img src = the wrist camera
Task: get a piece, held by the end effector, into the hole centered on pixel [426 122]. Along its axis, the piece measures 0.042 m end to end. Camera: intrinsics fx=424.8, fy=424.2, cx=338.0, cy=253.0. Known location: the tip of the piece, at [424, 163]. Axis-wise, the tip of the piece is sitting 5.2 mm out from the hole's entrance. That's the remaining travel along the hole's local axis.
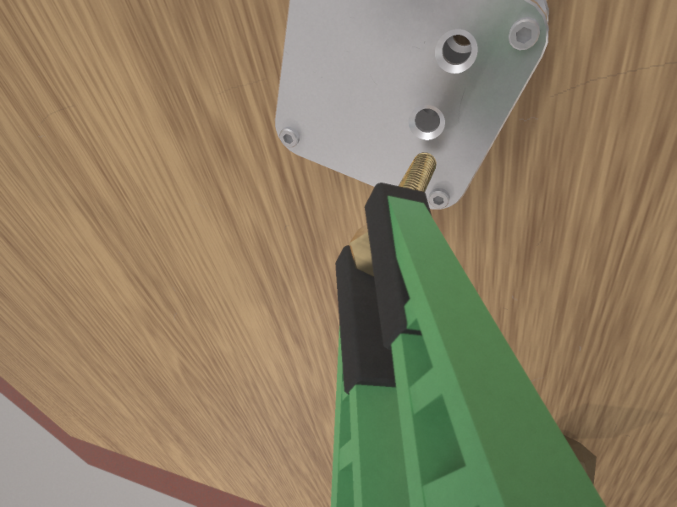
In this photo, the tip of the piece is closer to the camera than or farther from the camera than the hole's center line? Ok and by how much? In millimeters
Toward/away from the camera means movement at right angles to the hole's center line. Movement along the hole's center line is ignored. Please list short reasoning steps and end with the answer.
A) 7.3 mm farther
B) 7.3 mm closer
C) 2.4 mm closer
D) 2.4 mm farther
Tip at [424, 163], hole at [426, 122]
Gap along the axis ≈ 5.2 mm
Pushed straight in, it lands at [429, 153]
Its miss has a component of 27.2 px farther from the camera
Scale that way ≈ 3.72 px/mm
Offset = 27.2 / 3.72 = 7.3 mm
=> A
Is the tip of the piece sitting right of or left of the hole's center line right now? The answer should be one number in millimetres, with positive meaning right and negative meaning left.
3.6
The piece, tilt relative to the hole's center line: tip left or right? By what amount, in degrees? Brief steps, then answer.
Tip at [424, 163]
10 mm back along its center line: [416, 180]
If it were straight, that would be at [416, 184]
The difference has a component of 1.8 px left
At about 4.37 px/mm, that's 1.8 / 4.37 = 0.4 mm
Its tail end leans asin(0.4 / 10) = 2° that way, so its tip points right
=> 2° right
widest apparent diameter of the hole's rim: 26 px
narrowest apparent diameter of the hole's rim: 24 px
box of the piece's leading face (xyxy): [413, 152, 436, 173]
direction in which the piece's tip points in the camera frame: [0.36, -0.56, 0.75]
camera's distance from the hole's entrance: 11.0 cm
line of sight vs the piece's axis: 25°
